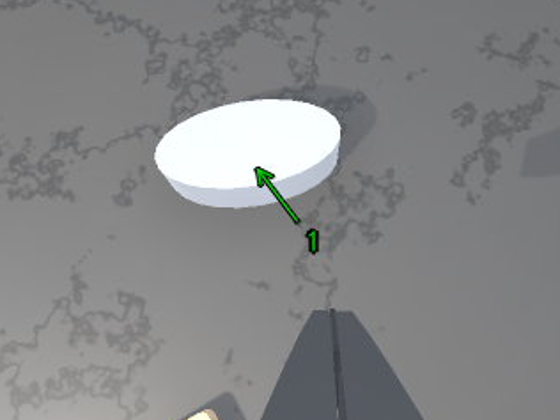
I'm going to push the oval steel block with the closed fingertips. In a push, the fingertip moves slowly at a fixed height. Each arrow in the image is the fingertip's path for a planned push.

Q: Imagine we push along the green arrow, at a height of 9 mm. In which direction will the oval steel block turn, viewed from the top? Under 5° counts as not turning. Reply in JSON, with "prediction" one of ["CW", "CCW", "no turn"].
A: {"prediction": "no turn"}
